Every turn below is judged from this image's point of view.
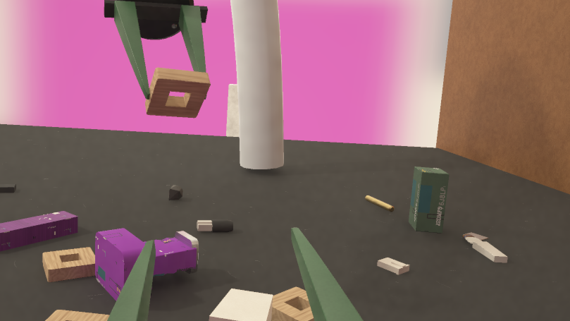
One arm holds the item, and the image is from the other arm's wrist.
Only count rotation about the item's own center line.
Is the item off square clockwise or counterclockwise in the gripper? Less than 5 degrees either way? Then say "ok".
Clockwise
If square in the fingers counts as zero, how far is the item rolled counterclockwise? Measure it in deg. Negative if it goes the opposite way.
-7
